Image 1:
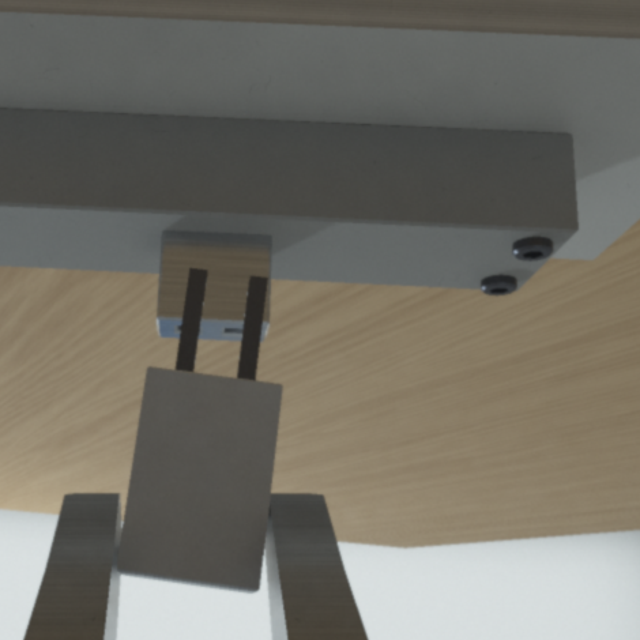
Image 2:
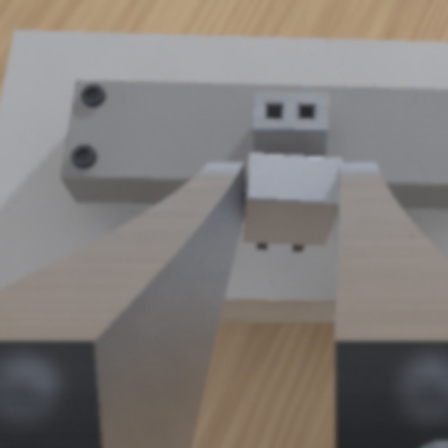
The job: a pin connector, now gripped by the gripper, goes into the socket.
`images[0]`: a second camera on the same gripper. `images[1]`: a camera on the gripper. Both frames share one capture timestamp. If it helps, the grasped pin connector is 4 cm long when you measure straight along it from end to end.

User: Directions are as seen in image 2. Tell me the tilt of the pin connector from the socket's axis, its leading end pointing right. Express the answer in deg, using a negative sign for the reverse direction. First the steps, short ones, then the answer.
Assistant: Leading end at [279, 245]
30 mm back along its center line: [290, 197]
If it were straight, that would be at [277, 197]
The difference has a component of 13.2 px right
At about 5.23 px/mm, that's 13.2 / 5.23 = 2.5 mm
Its tail end leans asin(2.5 / 30) = 5° that way, so its leading end points left
=> -5
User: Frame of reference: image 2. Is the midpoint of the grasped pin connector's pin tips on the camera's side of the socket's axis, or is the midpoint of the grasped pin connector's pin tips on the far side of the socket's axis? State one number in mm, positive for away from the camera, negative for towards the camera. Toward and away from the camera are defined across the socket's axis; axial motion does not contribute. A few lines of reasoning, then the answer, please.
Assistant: Image 2: leading end at [279, 245], socket at [290, 110]
Image 1: leading end at [228, 275], socket at [212, 331]
Let g be the gap along the axis, d the offset away from image 2's camera, and s the offset to the right in image 2
s ≈ -3.3 mm
In image 2 it looks -30.1 mm out along the axis: 0.45 g + 0.89 d + 0.02 s = -30.1
In image 1 it looks -7.5 mm out along the axis: 0.95 g + 0.3 d + 0.01 s = -7.5
Solving: g = 3.3 mm, d = -35.4 mm
=> -35.4
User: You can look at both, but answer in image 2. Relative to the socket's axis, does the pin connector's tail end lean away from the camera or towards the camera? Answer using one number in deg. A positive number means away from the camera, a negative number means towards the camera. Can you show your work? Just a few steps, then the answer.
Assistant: If it were straight, the pin connector would be seen about 18° from end-on
It's seen about 18° from end-on
Its tail end leans 18 - 18 = 0°
=> 0
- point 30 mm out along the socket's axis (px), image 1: [203, 508]
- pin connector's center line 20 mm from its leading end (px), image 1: [208, 422]
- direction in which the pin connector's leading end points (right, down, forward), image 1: [0.14, -0.95, 0.27]
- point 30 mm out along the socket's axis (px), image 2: [289, 47]
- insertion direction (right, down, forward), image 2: [-0.05, 0.45, 0.89]
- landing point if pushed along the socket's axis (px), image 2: [279, 250]
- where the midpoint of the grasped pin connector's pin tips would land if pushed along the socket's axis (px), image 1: [229, 253]
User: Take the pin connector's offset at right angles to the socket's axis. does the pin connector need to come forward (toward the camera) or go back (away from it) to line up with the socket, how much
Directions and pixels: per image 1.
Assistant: back, 35.4 mm
